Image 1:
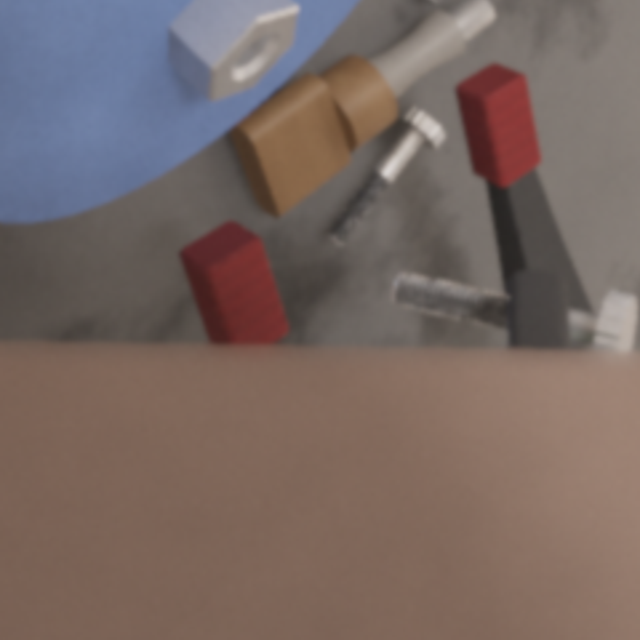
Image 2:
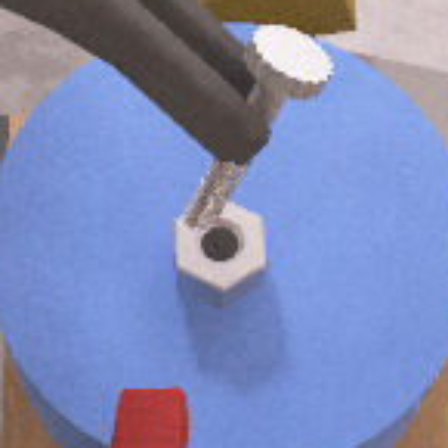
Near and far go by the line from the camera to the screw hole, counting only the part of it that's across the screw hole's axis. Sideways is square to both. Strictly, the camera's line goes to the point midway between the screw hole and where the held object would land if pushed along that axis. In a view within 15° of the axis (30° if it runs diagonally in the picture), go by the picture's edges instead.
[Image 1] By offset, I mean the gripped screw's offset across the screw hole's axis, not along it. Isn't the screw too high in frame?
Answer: No
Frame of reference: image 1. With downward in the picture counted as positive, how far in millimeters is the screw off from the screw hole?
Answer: +7.6 mm
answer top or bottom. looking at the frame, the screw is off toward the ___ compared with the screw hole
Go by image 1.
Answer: bottom
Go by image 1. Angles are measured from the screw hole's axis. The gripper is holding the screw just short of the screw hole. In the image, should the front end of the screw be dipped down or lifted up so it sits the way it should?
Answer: up
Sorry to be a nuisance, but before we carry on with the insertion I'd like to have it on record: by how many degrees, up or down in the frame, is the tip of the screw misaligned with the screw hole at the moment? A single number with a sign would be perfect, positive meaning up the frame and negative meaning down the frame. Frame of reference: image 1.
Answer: -30°
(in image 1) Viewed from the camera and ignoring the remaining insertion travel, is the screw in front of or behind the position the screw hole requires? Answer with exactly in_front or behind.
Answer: behind
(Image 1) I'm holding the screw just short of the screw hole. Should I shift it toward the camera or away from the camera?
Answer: I should shift it toward the camera.
